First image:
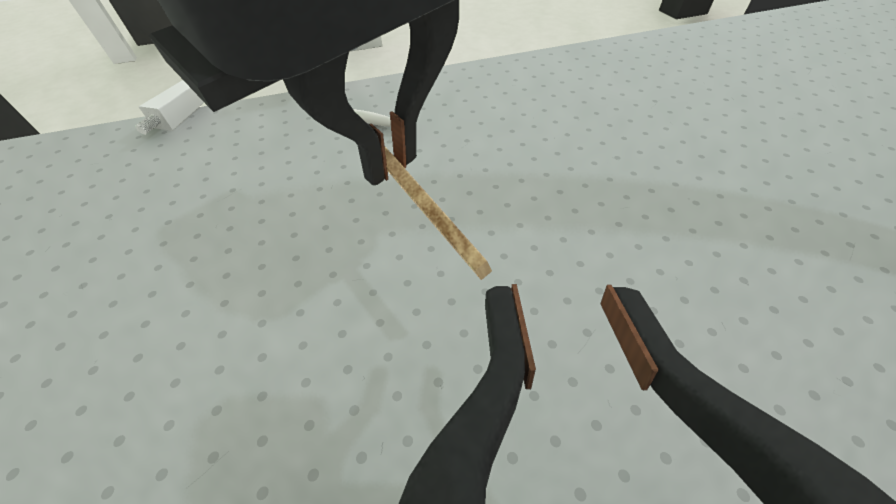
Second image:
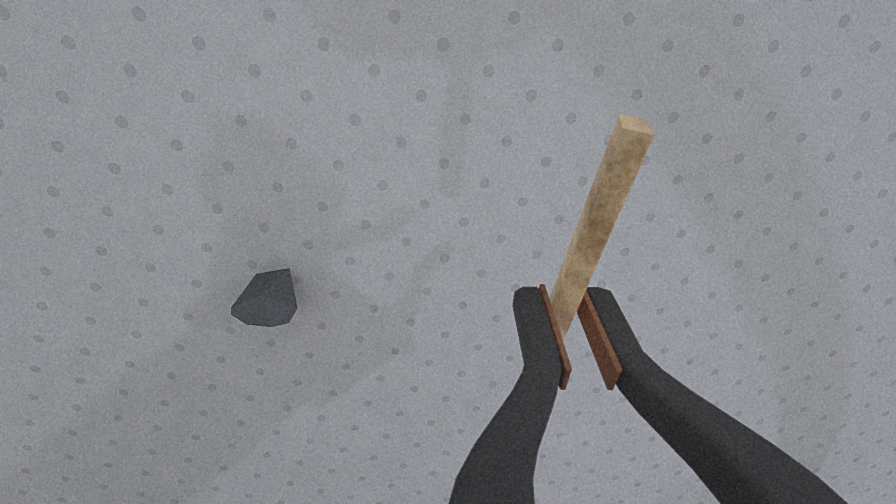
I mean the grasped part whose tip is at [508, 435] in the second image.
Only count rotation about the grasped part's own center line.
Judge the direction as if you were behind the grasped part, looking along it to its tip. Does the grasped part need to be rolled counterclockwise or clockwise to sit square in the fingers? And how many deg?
Counterclockwise, 19 deg
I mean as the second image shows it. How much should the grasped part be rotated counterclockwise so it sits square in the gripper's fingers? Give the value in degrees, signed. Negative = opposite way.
19
